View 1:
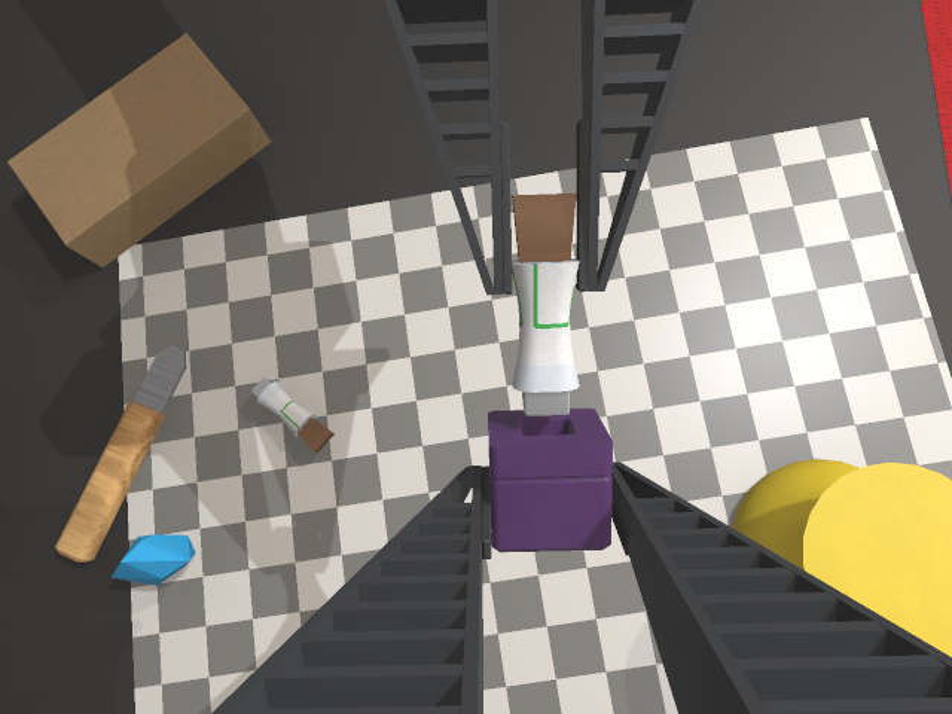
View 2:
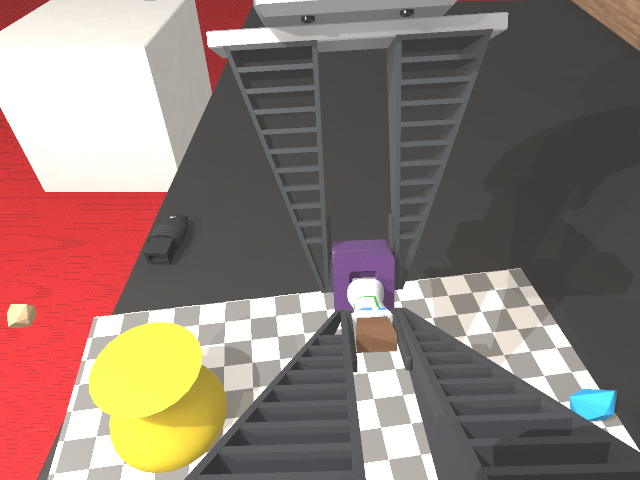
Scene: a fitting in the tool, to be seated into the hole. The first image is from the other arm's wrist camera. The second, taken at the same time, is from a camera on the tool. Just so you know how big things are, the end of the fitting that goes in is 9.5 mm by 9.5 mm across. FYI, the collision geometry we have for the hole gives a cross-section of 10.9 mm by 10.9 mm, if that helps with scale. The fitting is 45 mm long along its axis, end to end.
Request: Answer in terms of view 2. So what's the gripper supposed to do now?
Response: It's lined up and straight, so guide it straight in.
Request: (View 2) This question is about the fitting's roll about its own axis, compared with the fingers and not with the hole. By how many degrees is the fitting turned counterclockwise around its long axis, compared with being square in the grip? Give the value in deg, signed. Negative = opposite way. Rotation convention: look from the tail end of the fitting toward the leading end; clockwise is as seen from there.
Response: 0.0
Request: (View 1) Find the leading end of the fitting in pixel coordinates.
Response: (545, 409)
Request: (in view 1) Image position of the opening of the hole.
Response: (545, 426)
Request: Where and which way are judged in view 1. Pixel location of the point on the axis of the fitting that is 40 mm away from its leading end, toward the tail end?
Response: (543, 221)
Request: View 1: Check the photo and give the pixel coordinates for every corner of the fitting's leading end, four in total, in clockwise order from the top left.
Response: (523, 403), (564, 402), (569, 414), (526, 416)
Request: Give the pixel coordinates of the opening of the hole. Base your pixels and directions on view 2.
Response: (363, 284)
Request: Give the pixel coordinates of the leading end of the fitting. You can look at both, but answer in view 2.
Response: (364, 288)
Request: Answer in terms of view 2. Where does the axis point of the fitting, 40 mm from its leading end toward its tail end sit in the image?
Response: (374, 335)
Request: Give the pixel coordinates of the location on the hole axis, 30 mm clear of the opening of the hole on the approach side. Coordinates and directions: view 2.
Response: (370, 316)
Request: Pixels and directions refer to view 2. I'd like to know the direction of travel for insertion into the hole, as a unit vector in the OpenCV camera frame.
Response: [0.02, -0.29, 0.96]
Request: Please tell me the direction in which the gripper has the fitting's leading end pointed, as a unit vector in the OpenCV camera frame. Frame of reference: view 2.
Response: [0.02, -0.29, 0.96]
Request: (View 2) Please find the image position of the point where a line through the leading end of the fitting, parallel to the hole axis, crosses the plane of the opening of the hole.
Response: (363, 284)
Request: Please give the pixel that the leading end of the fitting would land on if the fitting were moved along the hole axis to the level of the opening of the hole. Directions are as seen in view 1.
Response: (545, 426)
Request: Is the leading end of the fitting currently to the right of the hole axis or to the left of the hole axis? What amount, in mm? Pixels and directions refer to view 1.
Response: 0.0 mm
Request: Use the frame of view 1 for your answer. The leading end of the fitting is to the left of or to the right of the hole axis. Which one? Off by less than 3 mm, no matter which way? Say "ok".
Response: ok
